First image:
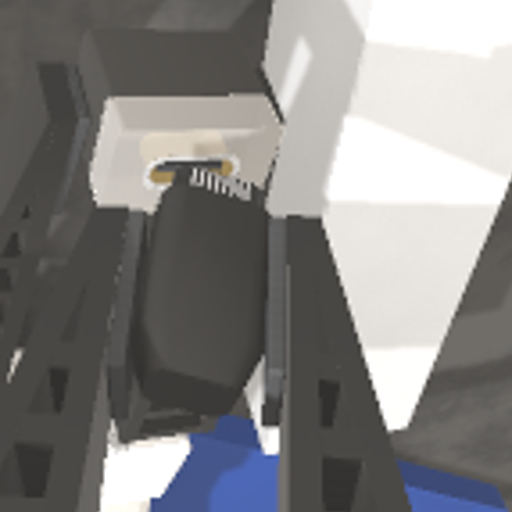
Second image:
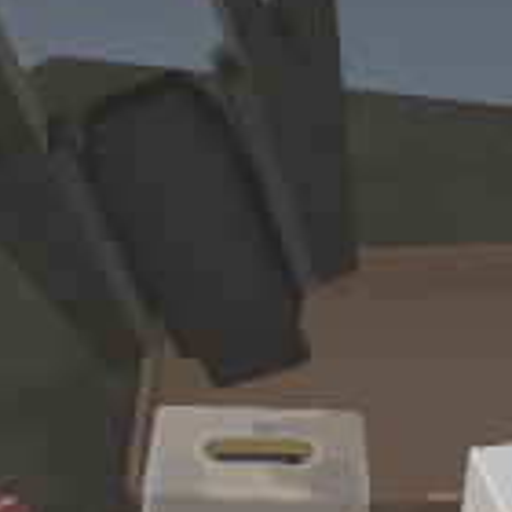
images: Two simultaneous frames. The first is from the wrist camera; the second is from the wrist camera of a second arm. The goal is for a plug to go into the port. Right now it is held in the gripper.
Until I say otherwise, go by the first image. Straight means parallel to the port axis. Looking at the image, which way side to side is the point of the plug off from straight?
Right
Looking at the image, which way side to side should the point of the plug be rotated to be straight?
Left
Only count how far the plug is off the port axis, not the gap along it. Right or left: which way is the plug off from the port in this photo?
It's off to the right.
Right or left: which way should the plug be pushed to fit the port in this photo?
It should be pushed to the left.
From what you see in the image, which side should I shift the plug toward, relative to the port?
The left
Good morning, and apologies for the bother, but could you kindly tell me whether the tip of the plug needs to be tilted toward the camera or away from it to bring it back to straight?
Toward
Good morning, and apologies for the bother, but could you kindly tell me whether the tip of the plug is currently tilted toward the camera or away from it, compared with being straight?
Away
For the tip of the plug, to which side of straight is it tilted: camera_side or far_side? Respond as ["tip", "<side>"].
["tip", "far_side"]
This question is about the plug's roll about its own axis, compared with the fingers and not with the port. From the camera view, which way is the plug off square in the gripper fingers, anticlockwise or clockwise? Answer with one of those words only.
clockwise
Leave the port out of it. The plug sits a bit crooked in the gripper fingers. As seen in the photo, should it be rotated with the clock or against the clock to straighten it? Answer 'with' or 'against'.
against
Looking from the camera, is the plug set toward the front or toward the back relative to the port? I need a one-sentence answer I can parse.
It is set toward the front.
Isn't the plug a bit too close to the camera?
Yes
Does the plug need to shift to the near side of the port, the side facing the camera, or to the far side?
far
